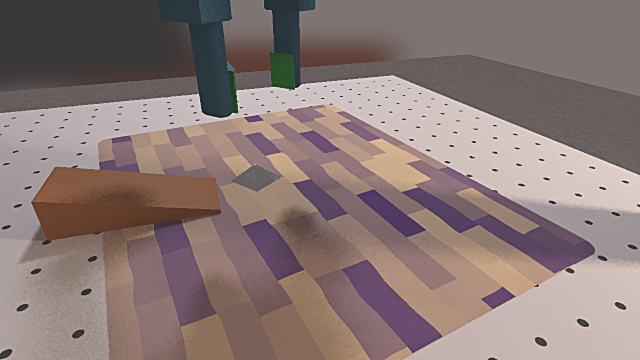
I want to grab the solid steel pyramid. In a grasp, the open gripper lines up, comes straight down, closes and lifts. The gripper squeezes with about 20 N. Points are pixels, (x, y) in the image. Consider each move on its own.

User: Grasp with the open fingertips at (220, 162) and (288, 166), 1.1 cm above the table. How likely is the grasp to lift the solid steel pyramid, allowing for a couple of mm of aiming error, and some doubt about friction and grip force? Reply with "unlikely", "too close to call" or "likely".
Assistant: unlikely

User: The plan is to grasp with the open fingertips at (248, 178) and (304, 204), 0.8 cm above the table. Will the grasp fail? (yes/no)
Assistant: yes
